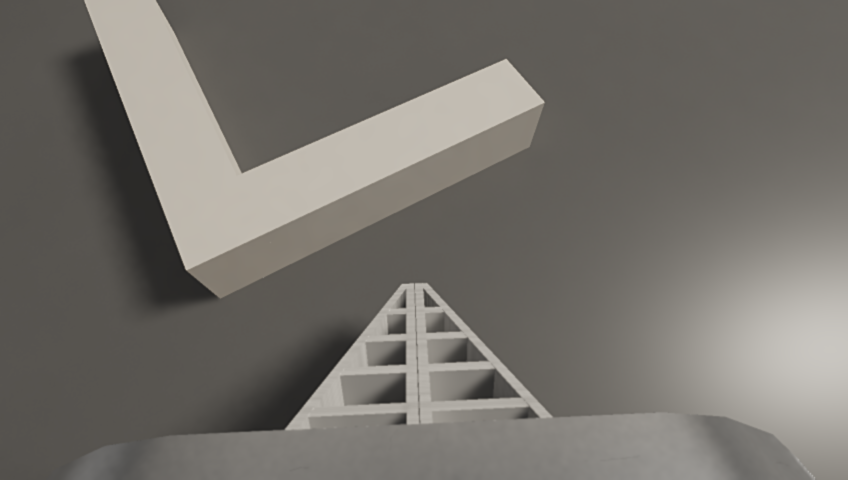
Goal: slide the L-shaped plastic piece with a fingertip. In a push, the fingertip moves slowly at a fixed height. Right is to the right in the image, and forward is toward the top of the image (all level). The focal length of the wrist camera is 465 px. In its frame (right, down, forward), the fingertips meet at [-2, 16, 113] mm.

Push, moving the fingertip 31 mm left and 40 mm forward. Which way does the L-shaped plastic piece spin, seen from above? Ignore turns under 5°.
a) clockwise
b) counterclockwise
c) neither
c

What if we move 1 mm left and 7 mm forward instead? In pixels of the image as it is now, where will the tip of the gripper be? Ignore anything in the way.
[409, 275]

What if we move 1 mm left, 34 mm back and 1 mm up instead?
[409, 459]

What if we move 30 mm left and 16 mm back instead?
[283, 371]
